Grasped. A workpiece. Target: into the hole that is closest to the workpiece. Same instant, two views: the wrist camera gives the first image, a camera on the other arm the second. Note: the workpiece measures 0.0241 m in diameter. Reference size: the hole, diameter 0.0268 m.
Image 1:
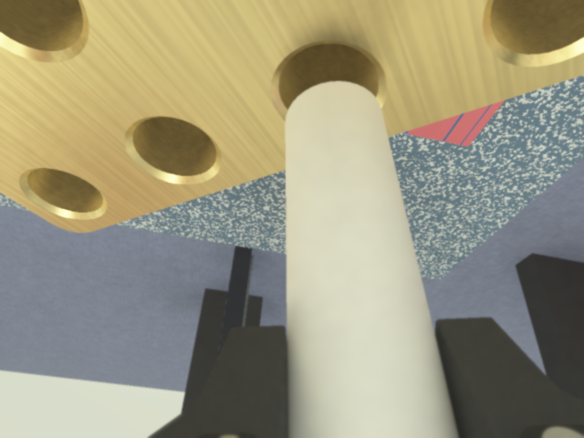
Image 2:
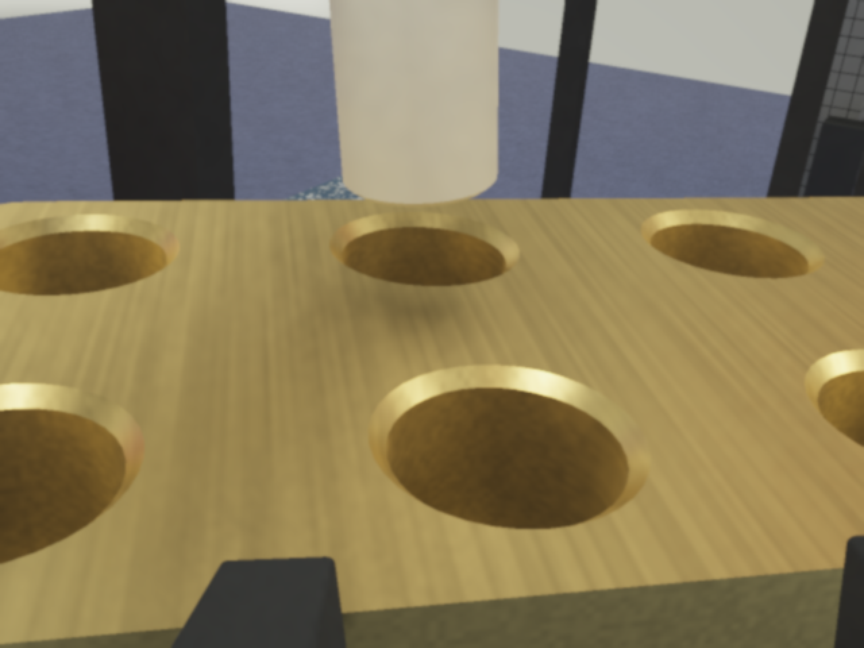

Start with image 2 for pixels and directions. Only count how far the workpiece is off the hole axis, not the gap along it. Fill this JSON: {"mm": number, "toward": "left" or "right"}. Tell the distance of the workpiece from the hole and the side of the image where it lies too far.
{"mm": 1, "toward": "left"}
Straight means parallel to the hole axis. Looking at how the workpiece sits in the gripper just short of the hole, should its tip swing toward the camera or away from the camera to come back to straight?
Its tip should swing 2° toward the camera.
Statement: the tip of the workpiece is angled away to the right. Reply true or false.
true
